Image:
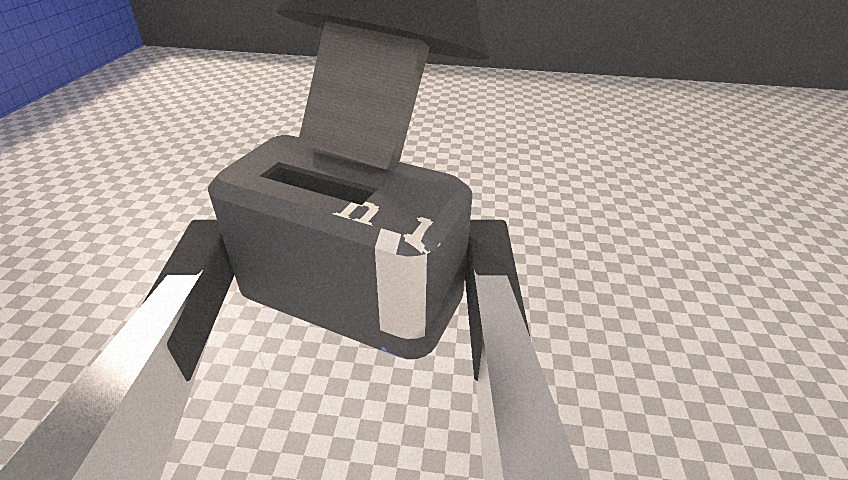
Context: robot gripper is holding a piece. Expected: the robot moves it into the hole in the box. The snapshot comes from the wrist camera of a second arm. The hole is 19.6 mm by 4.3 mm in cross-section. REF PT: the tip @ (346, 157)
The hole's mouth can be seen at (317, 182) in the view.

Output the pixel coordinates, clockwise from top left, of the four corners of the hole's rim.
(263, 175), (279, 164), (373, 189), (360, 202)
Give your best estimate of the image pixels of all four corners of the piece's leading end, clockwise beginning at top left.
(300, 143), (311, 145), (394, 170), (385, 169)
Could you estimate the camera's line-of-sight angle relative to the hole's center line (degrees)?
58.6°
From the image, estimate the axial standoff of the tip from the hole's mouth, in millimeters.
1.4 mm
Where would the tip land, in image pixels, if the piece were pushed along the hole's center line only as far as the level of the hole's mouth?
(347, 163)
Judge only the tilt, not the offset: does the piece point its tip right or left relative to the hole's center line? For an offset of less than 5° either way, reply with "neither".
Left
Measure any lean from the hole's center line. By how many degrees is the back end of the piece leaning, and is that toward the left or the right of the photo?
20.1°, toward the right.
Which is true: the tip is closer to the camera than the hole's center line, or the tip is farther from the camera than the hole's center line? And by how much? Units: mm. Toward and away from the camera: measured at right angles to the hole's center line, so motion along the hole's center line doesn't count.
Farther, 5.5 mm
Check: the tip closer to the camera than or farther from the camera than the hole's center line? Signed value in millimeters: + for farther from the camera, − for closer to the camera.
5.5
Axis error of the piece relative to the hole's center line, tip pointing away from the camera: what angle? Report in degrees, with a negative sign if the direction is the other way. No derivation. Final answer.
-25.0
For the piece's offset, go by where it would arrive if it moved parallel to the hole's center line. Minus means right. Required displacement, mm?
5.5 mm
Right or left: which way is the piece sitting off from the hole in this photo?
right
